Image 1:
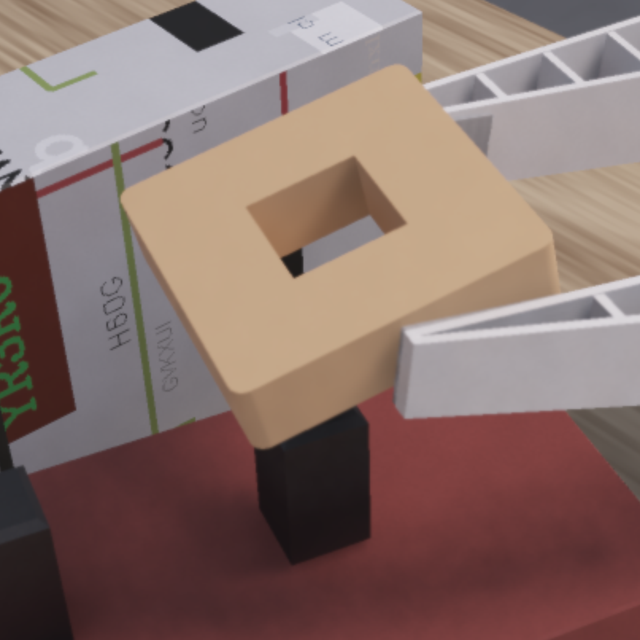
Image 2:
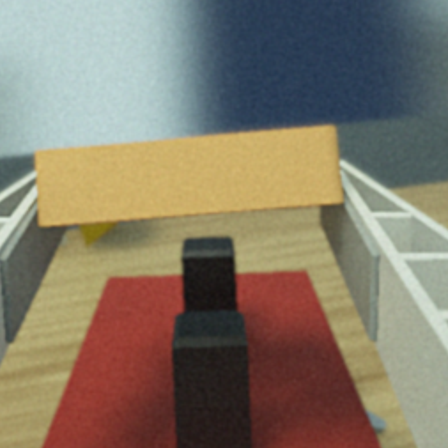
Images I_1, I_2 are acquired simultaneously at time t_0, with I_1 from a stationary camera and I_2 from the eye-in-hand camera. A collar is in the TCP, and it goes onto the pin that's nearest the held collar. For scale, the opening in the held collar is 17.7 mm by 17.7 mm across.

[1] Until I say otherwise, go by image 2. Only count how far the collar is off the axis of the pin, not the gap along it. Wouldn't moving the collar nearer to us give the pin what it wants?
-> No
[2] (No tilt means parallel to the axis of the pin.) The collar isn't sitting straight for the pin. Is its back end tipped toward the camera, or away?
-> Away
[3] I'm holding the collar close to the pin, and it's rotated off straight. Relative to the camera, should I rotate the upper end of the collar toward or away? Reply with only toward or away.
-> toward
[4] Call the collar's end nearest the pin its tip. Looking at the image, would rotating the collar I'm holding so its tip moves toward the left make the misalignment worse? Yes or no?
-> No
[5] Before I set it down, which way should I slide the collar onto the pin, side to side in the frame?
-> Right
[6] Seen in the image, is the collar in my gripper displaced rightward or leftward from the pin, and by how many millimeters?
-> Leftward, 1.8 mm
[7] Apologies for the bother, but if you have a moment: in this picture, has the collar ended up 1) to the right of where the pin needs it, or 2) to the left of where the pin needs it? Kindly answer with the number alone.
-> 2
